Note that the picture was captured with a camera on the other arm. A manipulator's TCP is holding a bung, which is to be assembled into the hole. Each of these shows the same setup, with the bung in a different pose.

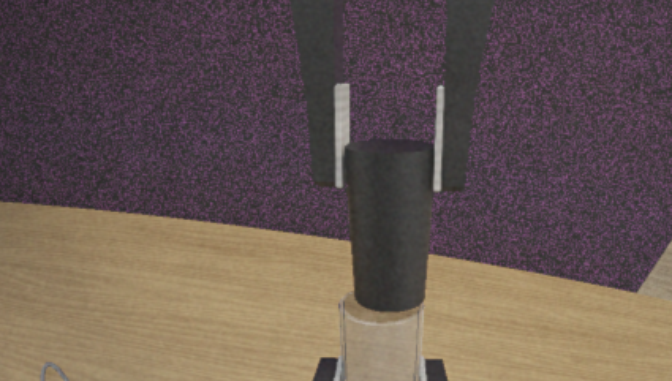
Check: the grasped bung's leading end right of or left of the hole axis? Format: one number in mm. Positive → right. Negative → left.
2.3

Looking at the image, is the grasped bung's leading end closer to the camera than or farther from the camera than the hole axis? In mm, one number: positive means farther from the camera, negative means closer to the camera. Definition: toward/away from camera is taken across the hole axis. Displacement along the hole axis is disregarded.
0.4

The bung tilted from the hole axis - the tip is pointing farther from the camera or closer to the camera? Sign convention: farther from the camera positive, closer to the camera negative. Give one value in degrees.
0

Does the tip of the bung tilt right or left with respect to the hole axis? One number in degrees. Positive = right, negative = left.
1
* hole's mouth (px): (381, 303)
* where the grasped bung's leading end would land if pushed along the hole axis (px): (389, 302)
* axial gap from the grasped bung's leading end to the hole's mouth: 2.2 mm

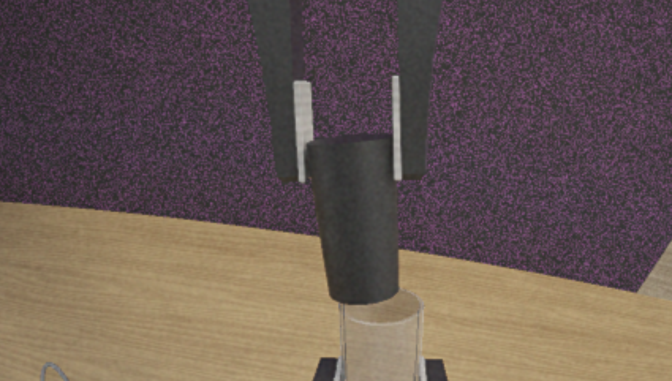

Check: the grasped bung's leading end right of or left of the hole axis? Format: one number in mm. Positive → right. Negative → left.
-4.8

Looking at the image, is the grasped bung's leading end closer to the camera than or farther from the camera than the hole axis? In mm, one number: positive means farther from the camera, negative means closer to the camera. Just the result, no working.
0.6

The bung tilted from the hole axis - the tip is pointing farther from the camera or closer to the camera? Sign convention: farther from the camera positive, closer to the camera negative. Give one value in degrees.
-3

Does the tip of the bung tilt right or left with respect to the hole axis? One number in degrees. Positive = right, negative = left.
4
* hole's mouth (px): (381, 303)
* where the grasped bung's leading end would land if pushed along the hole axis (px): (364, 302)
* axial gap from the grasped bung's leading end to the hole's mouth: 3.8 mm

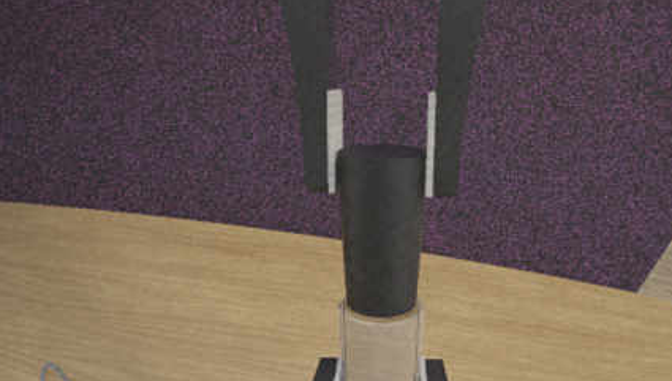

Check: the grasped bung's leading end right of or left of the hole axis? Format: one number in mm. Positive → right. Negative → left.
0.0

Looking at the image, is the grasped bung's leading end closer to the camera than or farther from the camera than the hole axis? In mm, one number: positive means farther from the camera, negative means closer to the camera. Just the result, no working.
0.0

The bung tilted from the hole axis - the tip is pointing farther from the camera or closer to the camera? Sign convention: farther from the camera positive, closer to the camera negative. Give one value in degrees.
0

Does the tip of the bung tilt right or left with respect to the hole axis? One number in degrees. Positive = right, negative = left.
0
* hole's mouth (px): (381, 303)
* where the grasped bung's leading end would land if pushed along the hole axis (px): (381, 303)
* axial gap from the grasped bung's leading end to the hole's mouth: 0.8 mm

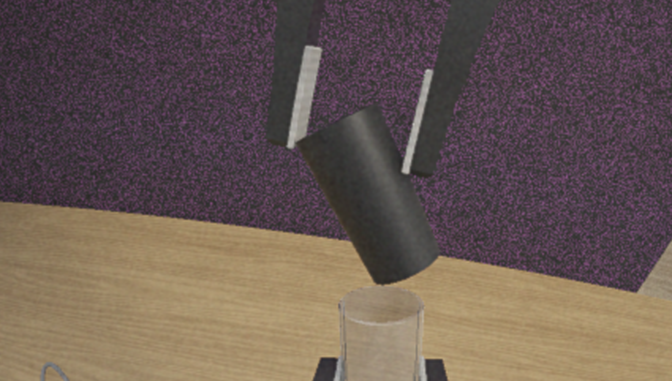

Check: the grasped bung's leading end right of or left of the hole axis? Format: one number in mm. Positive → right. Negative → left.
6.5

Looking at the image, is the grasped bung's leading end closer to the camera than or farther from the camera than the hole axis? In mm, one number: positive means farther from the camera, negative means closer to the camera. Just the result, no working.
-1.3

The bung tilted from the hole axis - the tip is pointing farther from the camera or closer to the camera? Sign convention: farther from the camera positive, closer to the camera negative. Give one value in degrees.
-2

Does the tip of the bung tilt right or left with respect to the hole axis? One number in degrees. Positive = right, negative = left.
26
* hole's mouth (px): (381, 303)
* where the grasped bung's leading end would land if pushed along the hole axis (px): (404, 306)
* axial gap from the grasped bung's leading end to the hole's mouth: 12.3 mm

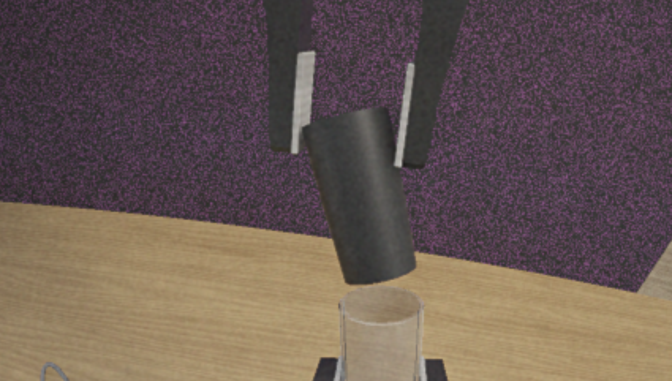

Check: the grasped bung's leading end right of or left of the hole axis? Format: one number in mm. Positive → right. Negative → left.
-0.3

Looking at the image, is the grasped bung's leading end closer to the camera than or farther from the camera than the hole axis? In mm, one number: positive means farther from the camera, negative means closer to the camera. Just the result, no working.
-2.7

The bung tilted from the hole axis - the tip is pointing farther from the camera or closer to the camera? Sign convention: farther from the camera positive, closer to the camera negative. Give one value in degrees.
-10

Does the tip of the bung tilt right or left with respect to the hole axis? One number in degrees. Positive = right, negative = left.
13
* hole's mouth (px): (381, 303)
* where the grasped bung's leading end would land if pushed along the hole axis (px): (380, 307)
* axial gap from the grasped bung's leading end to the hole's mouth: 10.4 mm

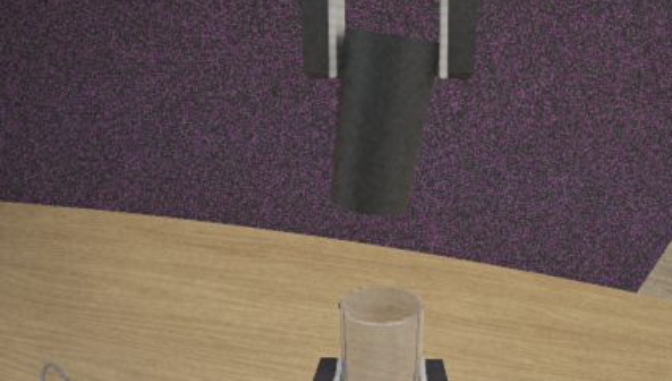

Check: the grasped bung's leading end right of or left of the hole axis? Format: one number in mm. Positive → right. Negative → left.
-3.3

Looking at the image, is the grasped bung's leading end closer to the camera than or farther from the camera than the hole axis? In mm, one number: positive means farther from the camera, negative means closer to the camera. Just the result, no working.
-2.1

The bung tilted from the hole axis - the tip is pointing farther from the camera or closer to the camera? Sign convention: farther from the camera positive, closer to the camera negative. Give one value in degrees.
4

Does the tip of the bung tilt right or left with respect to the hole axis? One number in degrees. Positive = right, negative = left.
-8
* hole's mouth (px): (381, 303)
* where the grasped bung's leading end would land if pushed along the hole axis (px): (369, 306)
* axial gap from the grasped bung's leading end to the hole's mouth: 29.9 mm

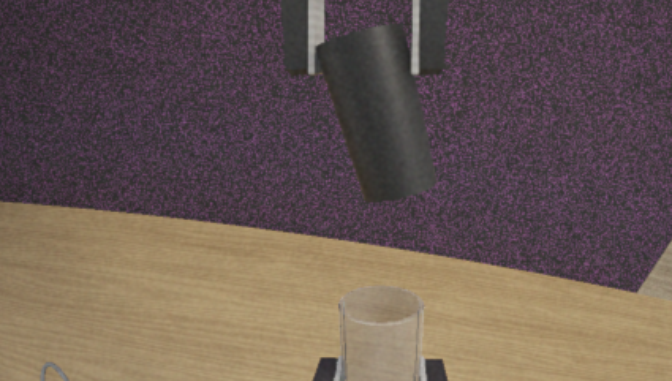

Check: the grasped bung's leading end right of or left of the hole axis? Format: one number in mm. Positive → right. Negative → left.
4.7

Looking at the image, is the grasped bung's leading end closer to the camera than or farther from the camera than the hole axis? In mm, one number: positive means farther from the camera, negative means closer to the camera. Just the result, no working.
4.2

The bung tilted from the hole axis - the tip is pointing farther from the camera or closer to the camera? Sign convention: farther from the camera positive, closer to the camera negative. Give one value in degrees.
-1

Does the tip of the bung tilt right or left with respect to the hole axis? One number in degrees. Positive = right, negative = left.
15
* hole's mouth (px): (381, 303)
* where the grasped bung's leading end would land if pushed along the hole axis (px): (398, 296)
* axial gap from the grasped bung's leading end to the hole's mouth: 31.3 mm

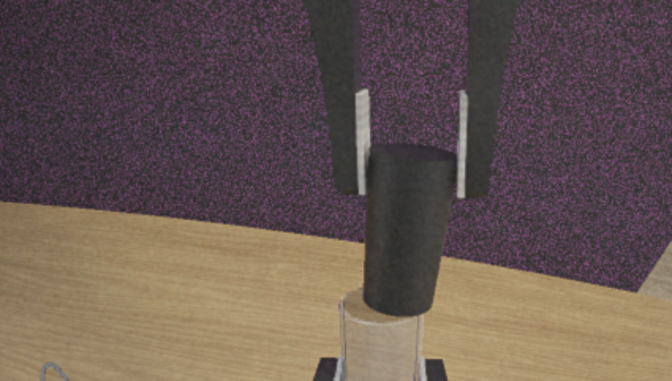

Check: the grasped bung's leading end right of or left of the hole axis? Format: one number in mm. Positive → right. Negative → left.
4.6

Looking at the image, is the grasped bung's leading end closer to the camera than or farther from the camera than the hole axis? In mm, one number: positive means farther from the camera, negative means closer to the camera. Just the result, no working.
0.6

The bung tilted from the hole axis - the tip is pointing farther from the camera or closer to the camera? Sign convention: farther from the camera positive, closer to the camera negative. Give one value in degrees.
1

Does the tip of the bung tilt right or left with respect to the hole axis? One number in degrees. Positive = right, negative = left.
-5
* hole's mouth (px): (381, 303)
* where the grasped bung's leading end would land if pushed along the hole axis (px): (397, 302)
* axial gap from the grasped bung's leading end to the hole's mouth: 0.9 mm
